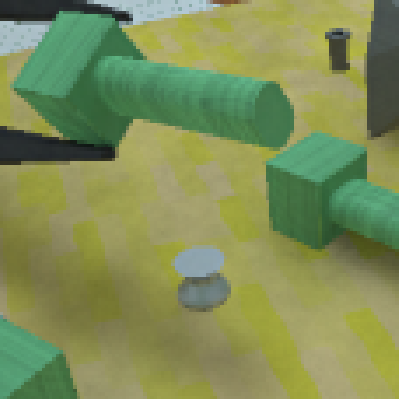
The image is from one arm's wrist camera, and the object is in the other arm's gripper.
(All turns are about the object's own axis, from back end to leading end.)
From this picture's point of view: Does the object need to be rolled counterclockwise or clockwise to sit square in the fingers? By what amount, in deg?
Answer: counterclockwise, 31°
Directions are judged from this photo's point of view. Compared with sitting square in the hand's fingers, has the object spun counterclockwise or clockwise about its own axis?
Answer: clockwise
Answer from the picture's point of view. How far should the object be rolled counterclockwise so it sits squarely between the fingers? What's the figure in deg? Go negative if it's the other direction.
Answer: 31
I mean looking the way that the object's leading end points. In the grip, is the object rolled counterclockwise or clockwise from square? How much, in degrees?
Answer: counterclockwise, 31°
